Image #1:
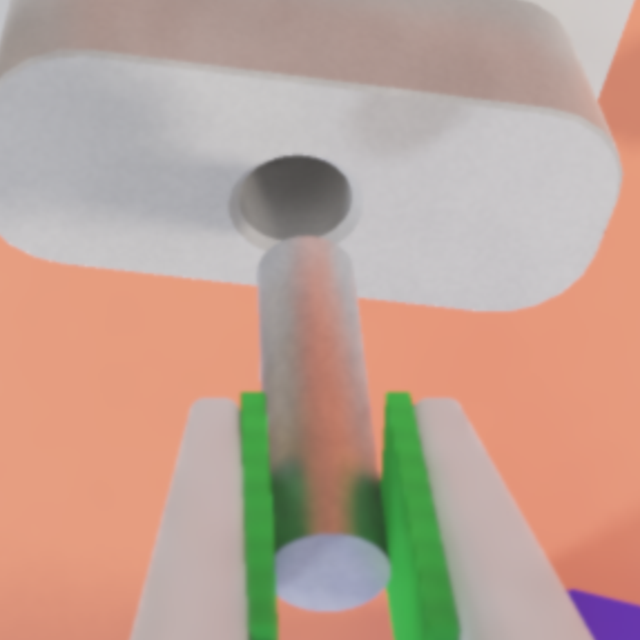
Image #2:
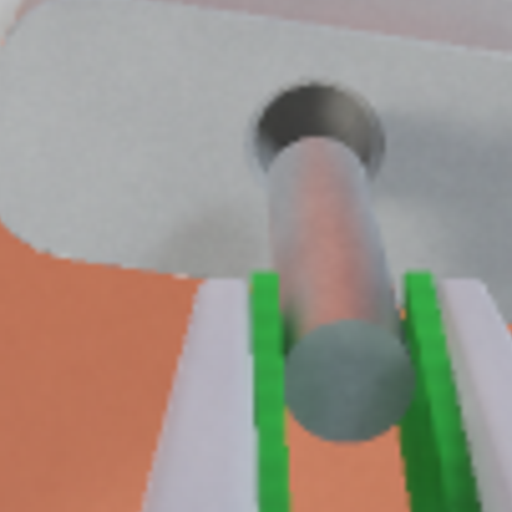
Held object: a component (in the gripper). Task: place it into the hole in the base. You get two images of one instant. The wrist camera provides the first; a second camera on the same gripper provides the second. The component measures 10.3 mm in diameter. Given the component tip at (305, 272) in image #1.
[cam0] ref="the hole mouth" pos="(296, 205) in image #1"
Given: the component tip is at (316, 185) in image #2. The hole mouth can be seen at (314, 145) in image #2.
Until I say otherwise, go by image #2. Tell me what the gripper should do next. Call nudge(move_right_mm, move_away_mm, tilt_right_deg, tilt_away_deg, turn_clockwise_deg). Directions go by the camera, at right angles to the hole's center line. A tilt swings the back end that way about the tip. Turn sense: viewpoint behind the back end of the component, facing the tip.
nudge(0.4, 0.2, 0, 0, 0)
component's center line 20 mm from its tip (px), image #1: (317, 428)
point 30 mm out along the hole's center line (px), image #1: (313, 425)
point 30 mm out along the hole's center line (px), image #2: (336, 285)
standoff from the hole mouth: 10.3 mm
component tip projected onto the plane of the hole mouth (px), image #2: (310, 144)
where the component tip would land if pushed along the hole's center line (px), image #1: (299, 206)
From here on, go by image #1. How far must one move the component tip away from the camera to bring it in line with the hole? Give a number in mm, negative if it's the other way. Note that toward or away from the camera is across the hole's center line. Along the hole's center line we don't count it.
-0.2
